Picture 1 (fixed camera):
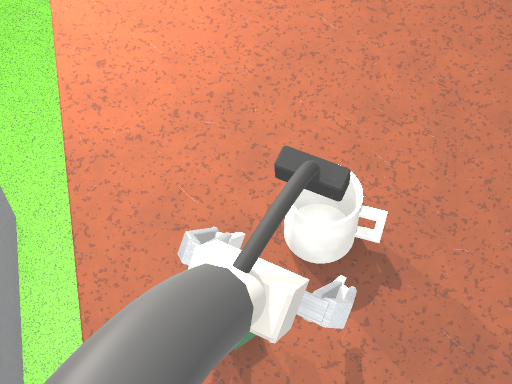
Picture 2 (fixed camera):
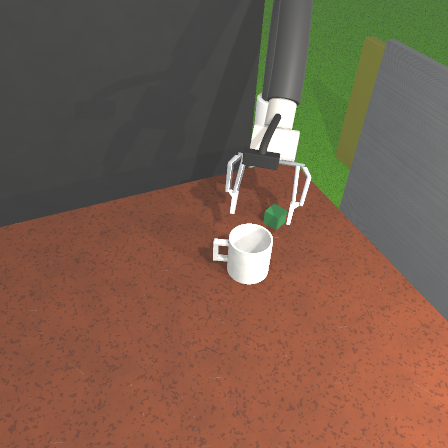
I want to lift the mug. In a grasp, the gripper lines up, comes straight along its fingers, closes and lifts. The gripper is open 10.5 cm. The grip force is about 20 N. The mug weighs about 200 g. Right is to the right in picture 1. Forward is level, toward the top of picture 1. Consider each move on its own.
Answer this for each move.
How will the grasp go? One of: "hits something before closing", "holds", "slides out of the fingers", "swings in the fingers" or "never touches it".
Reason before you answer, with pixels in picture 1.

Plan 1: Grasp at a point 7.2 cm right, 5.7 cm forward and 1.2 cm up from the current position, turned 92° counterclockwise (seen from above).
Open fingertips: [339, 249] and [373, 171]
Their height above the table: 7.0 cm
Way in: clear.
The fingers overlap it by 0.9 cm from their tips.
Width at the pads: 5.2 cm
Once gripped, the pads press on it head-on.
Weight: about 200 g
Center of mass: [326, 217]
The pads can hold that.
Answer: holds

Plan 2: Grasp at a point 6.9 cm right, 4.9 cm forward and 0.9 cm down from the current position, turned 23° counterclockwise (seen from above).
Open fingertips: [302, 223] and [402, 229]
Their height above the table: 4.9 cm
Way in: a finger hits the mug at [303, 218].
Answer: hits something before closing

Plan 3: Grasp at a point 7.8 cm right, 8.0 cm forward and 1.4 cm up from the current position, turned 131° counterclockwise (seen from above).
Open fingertips: [345, 150] and [378, 230]
Their height above the table: 7.2 cm
Way in: clear.
The fingers overlap it by 0.5 cm from their tips.
They meet a corner or a slope.
That's too steep for friction to hold.
Answer: slides out of the fingers

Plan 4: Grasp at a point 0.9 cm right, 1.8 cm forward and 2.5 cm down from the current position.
Open fingertips: [251, 239] and [342, 279]
Their height above the table: 3.4 cm
Way in: clear.
Between the pads: nothing. They close 1.7 cm to the side of it.
Answer: never touches it

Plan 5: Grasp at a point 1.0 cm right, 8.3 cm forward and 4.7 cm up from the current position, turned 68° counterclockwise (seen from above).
Open fingertips: [260, 197] and [335, 141]
Their height above the table: 10.5 cm
Way in: clear.
Between the pads: nothing. They close 2.4 cm short of it.
Answer: never touches it
